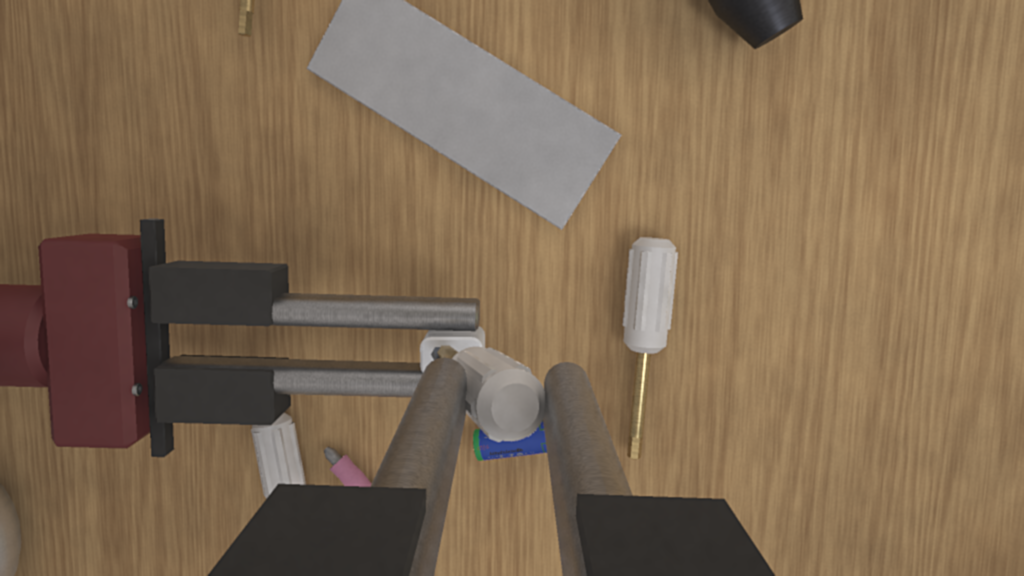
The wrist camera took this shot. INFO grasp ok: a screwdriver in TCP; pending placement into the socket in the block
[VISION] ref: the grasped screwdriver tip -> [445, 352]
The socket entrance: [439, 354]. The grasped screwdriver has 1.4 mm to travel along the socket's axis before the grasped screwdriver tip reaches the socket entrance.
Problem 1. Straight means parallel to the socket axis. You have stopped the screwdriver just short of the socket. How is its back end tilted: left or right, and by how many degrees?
Right, 16°
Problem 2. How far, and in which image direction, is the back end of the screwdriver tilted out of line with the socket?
16° to the right
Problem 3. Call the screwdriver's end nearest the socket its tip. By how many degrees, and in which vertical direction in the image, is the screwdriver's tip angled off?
5° down
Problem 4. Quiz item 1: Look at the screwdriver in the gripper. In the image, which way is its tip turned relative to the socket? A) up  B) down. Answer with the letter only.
B
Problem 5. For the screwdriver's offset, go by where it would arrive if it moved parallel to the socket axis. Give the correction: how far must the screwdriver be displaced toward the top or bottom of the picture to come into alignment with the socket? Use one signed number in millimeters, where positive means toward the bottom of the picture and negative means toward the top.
+1 mm
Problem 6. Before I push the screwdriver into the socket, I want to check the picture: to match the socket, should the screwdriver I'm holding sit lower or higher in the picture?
lower
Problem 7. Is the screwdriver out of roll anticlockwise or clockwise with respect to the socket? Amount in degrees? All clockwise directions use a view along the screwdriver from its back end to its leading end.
clockwise, 2°
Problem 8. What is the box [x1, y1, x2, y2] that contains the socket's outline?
[431, 347, 447, 362]
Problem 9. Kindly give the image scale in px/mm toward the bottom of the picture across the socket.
2.6
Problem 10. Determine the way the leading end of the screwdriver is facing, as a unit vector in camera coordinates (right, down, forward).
[-0.27, -0.05, 0.96]
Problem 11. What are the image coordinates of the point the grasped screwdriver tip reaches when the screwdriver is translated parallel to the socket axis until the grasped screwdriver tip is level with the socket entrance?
[445, 351]
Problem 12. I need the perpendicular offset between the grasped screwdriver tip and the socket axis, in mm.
3 mm
